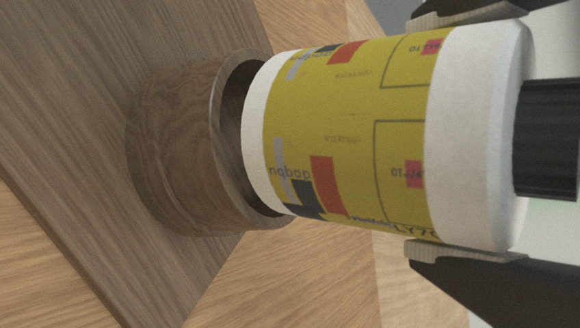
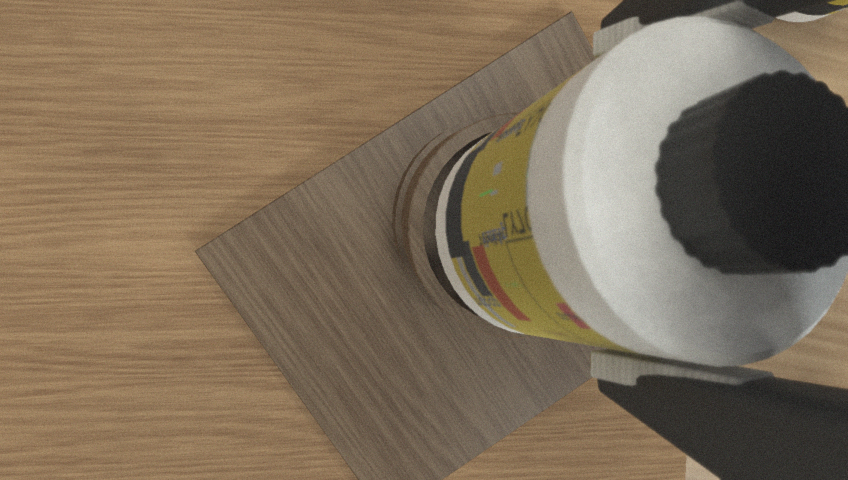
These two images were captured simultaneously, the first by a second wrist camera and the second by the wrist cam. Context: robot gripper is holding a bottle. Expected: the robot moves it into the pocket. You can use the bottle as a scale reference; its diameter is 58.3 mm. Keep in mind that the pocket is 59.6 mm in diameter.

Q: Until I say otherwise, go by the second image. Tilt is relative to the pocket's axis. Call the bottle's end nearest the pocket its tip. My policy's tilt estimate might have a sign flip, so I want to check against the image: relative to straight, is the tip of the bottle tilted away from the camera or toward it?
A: The tip is tilted toward the camera.
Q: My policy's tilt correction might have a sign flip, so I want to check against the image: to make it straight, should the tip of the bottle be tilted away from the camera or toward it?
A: The tip should be tilted away from the camera.
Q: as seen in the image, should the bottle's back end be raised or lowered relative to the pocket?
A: it should be lowered.
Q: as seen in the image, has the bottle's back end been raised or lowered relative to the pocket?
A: it's been raised.
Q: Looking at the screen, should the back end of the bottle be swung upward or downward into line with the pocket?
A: downward
